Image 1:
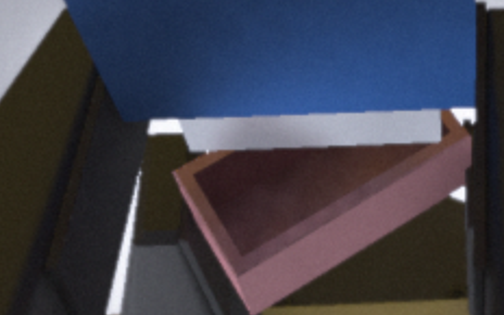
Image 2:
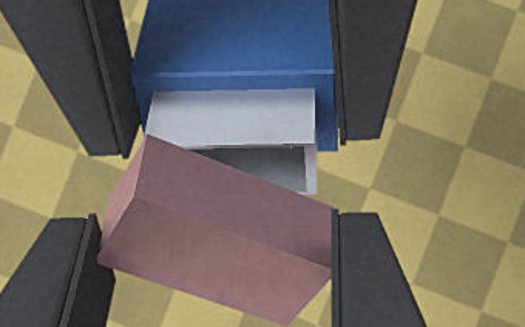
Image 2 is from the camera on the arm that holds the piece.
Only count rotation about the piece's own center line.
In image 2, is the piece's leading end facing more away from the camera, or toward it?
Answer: away
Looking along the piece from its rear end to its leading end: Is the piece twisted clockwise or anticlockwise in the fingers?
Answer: clockwise
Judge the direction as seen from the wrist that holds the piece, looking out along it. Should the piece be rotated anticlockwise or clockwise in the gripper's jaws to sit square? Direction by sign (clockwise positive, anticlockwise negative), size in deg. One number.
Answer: -31.4
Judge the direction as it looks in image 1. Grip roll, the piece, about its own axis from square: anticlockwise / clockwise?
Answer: anticlockwise
